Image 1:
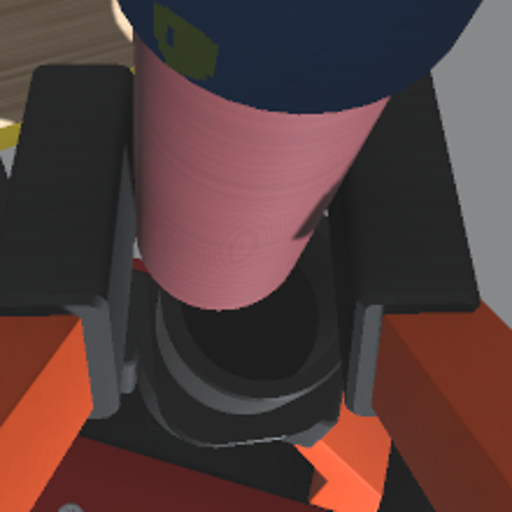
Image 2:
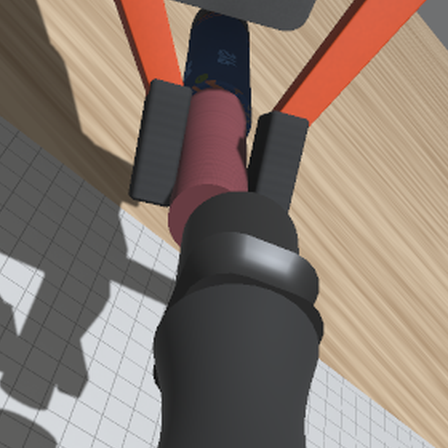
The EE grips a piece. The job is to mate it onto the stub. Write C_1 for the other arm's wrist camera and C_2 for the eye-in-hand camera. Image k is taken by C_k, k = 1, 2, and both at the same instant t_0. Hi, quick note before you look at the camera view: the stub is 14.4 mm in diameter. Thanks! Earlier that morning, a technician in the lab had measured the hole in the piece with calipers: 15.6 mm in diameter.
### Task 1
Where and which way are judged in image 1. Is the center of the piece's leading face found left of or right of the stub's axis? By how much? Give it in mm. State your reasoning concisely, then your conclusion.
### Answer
Leading end at [263, 291], stub at [219, 222]
Gap along the axis ≈ 11.3 mm
Pushed straight on, it lands at [277, 264]
Its miss has a component of 57.6 px right
Scale that way ≈ 11.78 px/mm
Offset = 57.6 / 11.78 = 4.9 mm
Final answer: Right, 4.9 mm
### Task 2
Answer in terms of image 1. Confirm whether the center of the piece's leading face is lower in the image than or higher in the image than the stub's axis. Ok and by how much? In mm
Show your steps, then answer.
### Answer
Leading end at [263, 291], stub at [219, 222]
Gap along the axis ≈ 11.3 mm
Pushed straight on, it lands at [277, 264]
Its miss has a component of 40.3 px down in the image
Scale that way ≈ 11.91 px/mm
Offset = 40.3 / 11.91 = 3.4 mm
Final answer: Lower, 3.4 mm
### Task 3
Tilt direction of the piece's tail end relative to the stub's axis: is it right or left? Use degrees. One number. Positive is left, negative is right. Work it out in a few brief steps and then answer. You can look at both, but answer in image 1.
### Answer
Leading end at [263, 291]
50 mm back along its center line: [220, 351]
If it were straight, that would be at [225, 367]
The difference has a component of 4.4 px left
At about 7.43 px/mm, that's 4.4 / 7.43 = 0.6 mm
Its tail end leans asin(0.6 / 50) = 1° that way, so its leading end points right
Final answer: +1
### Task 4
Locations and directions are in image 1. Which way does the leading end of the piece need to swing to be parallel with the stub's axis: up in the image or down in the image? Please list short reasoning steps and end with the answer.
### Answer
Leading end at [263, 291]
50 mm back along its center line: [220, 351]
If it were straight, that would be at [225, 367]
The difference has a component of 15.9 px up in the image
At about 7.88 px/mm, that's 15.9 / 7.88 = 2.0 mm
Its tail end leans asin(2.0 / 50) = 2° that way, so its leading end points down in the image
Final answer: Up
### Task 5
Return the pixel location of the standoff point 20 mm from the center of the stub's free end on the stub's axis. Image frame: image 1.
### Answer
[206, 273]
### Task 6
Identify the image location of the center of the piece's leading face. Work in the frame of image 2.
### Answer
[240, 244]
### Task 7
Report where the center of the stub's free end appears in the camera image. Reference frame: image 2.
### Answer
[208, 222]
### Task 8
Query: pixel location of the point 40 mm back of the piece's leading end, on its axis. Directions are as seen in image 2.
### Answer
[233, 411]
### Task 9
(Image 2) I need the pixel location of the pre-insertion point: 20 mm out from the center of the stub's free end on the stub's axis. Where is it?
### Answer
[204, 282]
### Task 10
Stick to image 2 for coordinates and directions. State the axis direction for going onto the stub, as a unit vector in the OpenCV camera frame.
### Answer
[0.00, -0.67, 0.74]
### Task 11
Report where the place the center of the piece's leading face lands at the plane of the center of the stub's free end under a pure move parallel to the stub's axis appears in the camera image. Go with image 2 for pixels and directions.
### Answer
[239, 212]
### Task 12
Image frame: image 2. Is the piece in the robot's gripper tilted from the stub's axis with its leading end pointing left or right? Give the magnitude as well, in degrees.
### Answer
Right, 1 degree
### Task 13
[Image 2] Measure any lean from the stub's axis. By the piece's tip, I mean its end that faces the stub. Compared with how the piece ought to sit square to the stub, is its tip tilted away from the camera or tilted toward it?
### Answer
Toward it
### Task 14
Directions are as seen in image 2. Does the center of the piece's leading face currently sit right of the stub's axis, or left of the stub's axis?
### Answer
Right
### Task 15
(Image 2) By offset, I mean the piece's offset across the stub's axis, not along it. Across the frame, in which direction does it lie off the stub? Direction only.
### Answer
right
